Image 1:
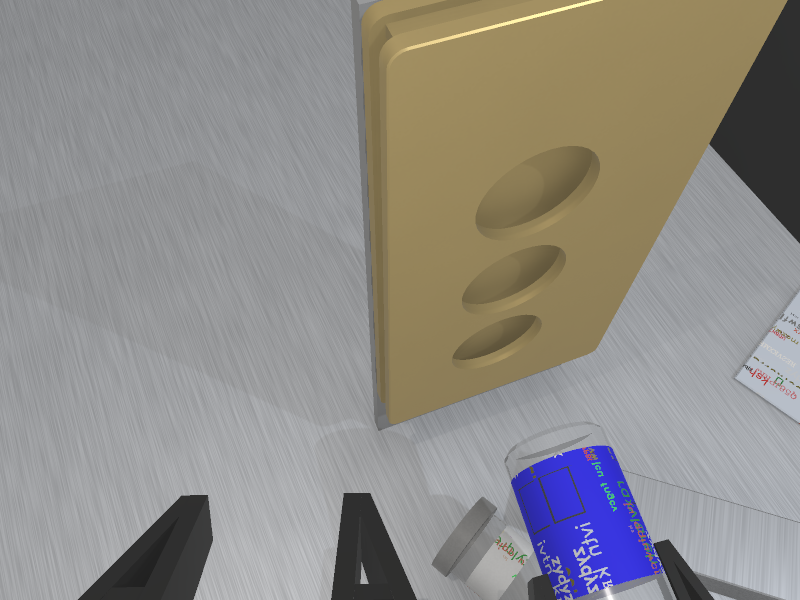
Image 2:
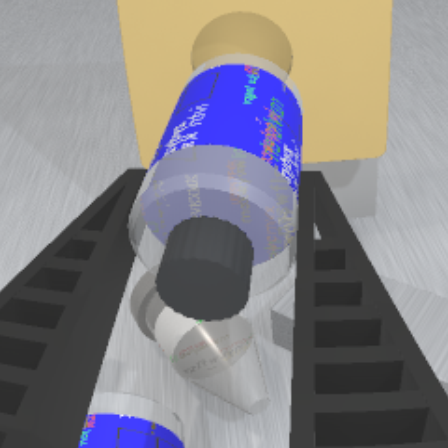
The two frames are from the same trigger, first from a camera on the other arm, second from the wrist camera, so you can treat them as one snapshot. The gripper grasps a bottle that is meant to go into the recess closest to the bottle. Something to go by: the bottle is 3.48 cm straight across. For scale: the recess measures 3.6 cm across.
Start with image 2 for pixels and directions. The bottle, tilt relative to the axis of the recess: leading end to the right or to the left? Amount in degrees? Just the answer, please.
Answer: Right, 6°

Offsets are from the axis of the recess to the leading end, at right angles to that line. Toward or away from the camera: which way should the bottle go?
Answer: Away from the camera

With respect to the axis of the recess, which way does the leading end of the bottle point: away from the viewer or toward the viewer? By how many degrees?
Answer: Toward, 1°

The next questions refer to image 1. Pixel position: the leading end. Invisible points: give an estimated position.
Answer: (551, 441)

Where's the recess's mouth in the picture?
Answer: (497, 343)

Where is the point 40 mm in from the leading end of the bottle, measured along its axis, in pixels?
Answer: (598, 562)

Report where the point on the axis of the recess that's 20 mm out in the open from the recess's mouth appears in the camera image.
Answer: (521, 390)

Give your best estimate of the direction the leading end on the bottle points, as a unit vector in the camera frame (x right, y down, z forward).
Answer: [-0.25, -0.84, 0.49]

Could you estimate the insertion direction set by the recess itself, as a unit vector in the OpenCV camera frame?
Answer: [-0.36, -0.81, 0.47]

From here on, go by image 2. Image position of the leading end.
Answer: (242, 106)

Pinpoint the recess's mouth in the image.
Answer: (241, 59)

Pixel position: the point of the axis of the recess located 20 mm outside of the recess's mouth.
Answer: (241, 84)

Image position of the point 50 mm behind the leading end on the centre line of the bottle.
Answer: (217, 215)

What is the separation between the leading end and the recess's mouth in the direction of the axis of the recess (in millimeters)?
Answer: 41.4 mm

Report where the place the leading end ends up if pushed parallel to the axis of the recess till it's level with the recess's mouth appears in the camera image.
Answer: (242, 50)

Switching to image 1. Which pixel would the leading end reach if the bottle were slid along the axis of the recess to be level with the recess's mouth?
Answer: (499, 338)
